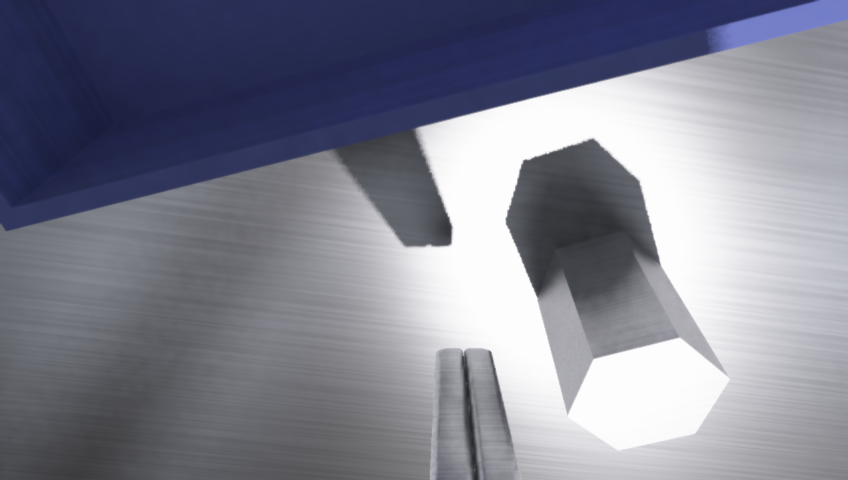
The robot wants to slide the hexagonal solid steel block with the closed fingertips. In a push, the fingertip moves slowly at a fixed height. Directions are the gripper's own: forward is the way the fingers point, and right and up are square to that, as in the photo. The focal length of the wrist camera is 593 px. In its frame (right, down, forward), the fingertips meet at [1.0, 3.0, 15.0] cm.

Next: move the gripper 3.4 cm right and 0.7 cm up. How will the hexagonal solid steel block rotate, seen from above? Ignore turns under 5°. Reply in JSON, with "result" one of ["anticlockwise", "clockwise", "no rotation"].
{"result": "clockwise"}
